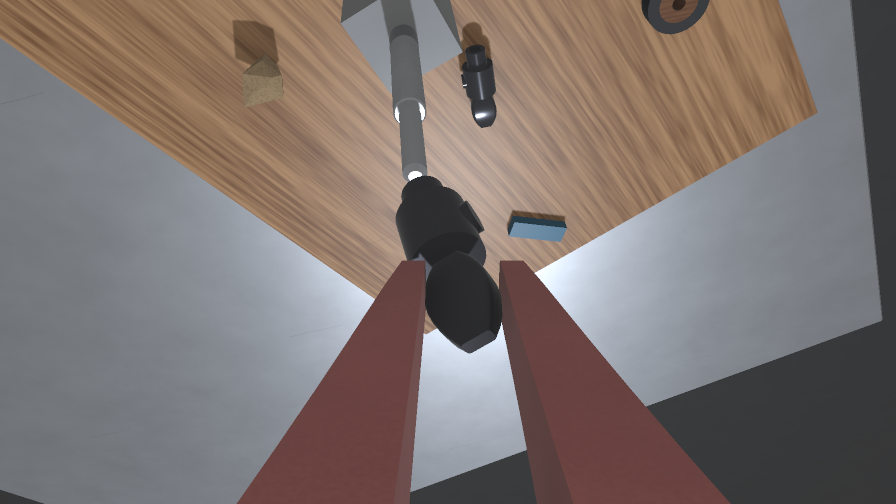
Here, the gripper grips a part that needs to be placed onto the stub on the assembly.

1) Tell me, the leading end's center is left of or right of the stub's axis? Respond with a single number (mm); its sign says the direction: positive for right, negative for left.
2

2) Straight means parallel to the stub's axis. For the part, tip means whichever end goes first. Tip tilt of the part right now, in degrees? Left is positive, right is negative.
+9°

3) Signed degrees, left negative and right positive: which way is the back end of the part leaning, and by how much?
+9°

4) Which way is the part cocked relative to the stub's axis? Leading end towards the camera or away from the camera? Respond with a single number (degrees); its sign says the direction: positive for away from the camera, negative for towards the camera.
1

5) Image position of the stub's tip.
x=415, y=176

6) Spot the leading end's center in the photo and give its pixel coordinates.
x=422, y=193

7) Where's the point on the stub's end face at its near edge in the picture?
x=414, y=171

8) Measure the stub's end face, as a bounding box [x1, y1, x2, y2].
[408, 171, 422, 182]

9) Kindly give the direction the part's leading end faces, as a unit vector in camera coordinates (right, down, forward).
[-0.25, -0.65, 0.71]

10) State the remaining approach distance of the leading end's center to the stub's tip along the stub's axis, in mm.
9 mm

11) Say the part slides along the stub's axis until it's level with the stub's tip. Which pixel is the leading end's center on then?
x=420, y=176

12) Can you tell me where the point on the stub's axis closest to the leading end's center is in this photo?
x=416, y=193
